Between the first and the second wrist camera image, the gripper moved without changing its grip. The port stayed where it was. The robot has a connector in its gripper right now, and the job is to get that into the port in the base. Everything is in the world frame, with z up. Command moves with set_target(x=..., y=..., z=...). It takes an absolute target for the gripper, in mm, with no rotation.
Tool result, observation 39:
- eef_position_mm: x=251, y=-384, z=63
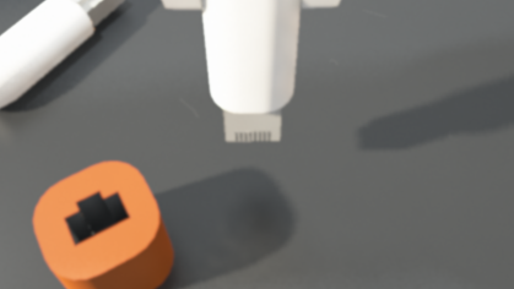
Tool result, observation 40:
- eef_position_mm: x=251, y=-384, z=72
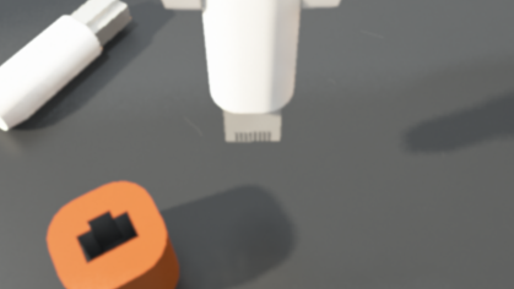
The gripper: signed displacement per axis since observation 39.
x=0, y=0, z=9
